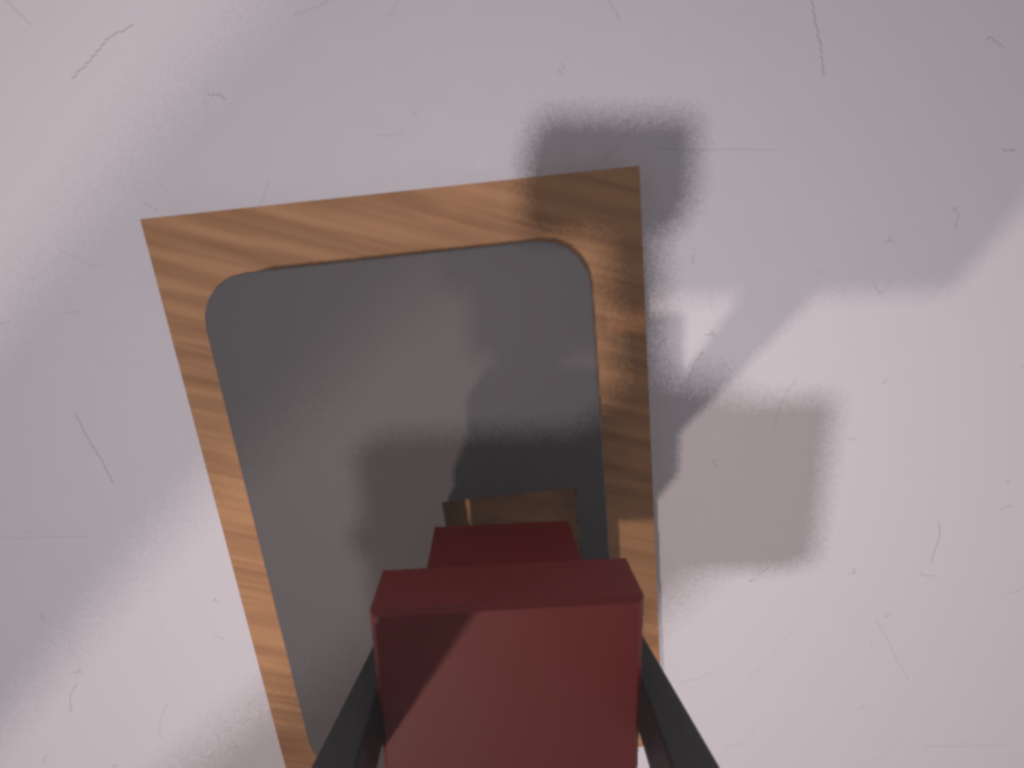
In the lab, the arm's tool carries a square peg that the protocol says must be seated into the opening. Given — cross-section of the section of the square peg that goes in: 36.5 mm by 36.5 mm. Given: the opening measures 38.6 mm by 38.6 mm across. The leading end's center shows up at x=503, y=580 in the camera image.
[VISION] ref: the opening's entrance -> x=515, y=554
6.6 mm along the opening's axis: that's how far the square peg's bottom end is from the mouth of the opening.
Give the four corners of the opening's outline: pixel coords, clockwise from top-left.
x=441, y=502, x=576, y=487, x=585, y=604, x=459, y=618
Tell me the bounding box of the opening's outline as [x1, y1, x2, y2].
[441, 487, 585, 618]
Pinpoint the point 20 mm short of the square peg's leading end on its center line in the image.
x=506, y=628
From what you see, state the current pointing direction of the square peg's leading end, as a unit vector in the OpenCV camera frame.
[-0.05, -0.21, 0.98]
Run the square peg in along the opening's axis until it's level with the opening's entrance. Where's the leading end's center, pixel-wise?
x=503, y=566
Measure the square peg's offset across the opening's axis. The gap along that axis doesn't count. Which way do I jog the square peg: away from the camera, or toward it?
toward
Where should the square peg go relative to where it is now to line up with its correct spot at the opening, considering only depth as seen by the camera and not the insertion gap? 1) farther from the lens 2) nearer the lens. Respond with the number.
2
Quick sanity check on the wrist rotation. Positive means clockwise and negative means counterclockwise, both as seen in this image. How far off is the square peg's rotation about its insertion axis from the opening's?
5°
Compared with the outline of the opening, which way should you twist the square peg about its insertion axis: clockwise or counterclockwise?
Twist it counterclockwise.
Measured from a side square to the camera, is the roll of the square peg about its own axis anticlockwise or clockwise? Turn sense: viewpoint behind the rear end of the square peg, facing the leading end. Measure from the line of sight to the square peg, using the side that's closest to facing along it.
Clockwise
